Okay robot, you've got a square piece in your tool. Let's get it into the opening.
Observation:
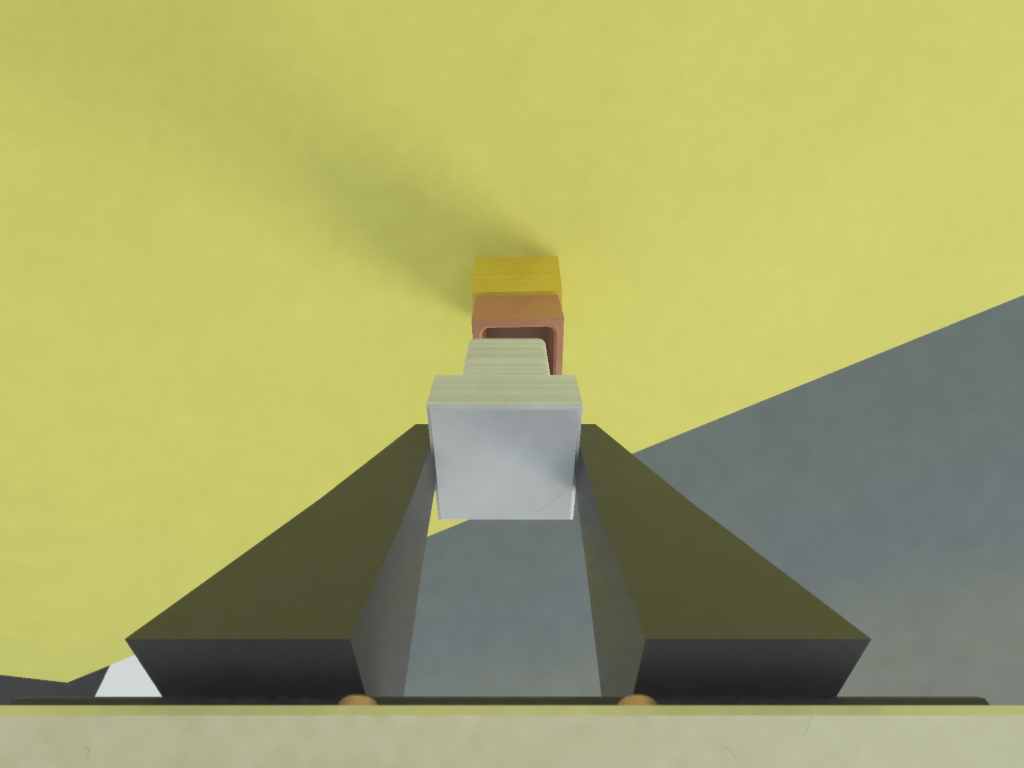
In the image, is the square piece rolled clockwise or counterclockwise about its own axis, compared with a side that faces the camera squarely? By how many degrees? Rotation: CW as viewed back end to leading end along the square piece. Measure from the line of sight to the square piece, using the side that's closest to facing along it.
Counterclockwise, 1 deg

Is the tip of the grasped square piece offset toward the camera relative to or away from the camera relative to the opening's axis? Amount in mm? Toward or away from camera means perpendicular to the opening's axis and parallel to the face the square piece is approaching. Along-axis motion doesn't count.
Toward, 2 mm

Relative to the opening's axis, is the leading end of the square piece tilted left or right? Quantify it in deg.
0 deg

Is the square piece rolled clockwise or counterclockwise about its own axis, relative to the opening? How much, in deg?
Clockwise, 1 deg

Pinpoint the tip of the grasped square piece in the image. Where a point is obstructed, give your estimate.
(507, 371)

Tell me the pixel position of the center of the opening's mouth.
(518, 361)

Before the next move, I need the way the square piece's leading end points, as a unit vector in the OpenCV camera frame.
[0.00, -0.48, 0.88]

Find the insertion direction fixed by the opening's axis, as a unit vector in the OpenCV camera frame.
[0.00, -0.48, 0.88]

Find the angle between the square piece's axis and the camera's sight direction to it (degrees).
27 deg

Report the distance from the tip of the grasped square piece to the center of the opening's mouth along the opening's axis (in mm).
13 mm

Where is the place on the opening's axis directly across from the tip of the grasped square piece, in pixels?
(518, 376)

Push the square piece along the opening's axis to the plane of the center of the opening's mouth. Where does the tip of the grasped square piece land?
(507, 356)
